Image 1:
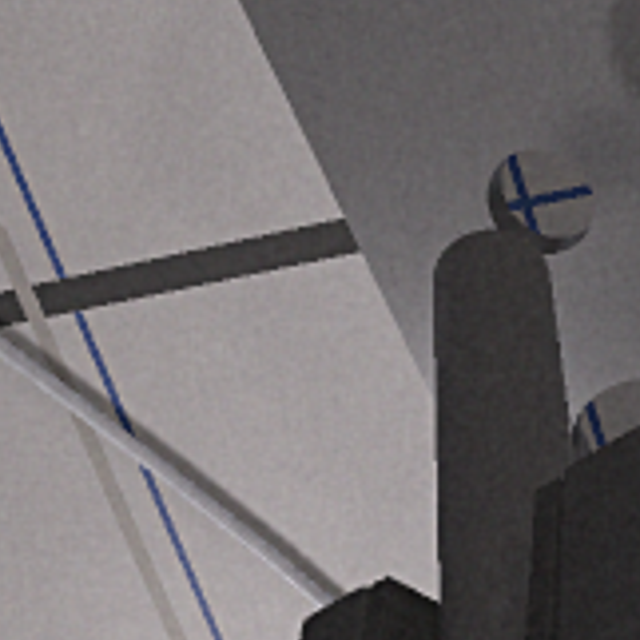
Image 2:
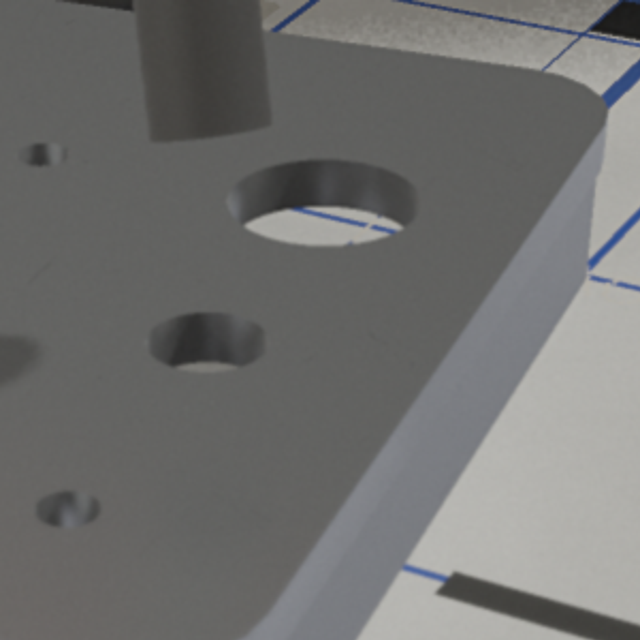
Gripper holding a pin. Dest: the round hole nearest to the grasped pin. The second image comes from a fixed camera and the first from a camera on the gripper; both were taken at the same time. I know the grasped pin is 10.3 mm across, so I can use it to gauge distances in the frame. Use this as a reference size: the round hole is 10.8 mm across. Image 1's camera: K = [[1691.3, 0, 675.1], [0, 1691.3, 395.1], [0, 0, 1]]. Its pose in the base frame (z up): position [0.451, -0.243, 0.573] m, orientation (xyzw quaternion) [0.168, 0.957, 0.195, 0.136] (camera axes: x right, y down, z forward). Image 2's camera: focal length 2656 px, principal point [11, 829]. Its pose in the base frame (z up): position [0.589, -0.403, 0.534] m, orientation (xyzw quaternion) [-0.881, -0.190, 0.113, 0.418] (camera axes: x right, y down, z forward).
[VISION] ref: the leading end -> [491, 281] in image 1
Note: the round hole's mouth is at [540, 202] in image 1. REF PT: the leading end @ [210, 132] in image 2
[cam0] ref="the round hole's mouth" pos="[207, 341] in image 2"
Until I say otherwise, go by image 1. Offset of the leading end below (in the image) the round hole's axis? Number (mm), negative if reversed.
1
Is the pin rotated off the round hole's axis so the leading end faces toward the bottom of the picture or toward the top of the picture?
up
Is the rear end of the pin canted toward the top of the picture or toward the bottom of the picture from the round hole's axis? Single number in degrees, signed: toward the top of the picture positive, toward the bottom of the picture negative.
-9
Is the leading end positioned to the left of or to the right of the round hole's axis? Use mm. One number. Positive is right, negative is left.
1
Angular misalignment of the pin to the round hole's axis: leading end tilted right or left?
left
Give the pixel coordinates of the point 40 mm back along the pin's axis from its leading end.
[514, 575]
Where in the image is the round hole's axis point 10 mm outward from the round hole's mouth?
[511, 236]
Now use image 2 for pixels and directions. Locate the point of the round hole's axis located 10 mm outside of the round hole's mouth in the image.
[208, 235]
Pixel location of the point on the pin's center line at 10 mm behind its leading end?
[197, 7]
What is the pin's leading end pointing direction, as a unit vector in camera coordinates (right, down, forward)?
[0.14, 0.94, 0.32]
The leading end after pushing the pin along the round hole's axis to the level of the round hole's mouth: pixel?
[209, 335]
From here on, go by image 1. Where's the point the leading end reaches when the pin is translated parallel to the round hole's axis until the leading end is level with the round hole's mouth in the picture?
[547, 211]
